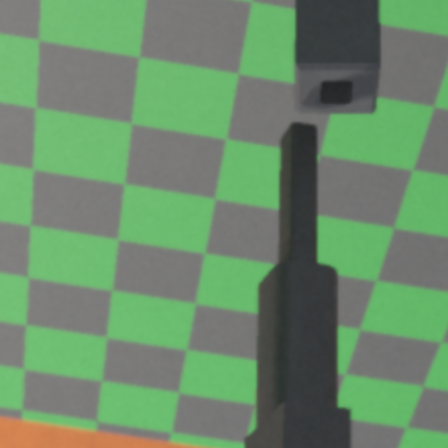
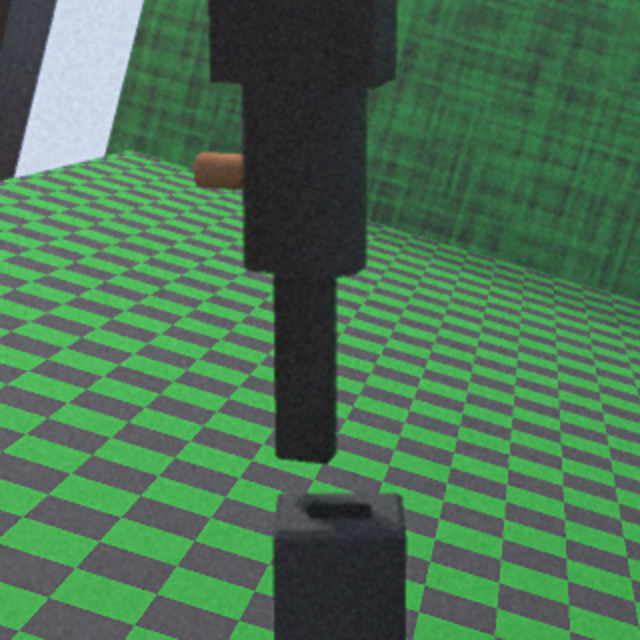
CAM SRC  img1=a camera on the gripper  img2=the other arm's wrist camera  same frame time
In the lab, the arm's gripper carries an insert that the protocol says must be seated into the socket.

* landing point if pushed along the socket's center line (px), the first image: (298, 104)
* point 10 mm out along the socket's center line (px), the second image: (339, 354)
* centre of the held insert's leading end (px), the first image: (298, 132)
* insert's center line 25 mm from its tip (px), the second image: (303, 53)
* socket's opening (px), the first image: (336, 92)

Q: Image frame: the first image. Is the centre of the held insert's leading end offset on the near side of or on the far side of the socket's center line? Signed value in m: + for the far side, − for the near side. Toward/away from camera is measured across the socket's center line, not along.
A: 0.0021

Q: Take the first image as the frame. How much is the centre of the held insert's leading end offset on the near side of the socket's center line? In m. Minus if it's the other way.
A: -0.0021
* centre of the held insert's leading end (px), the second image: (306, 456)
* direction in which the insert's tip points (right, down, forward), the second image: [0.00, 0.97, 0.26]
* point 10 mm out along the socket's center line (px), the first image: (336, 210)

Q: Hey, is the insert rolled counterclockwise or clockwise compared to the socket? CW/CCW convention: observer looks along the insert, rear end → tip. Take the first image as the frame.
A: clockwise

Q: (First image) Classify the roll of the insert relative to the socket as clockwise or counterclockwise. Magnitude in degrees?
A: clockwise, 17°
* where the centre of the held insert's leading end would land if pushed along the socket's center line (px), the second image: (306, 492)
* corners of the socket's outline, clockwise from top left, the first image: (320, 80), (353, 80), (351, 104), (319, 104)
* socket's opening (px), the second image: (339, 510)
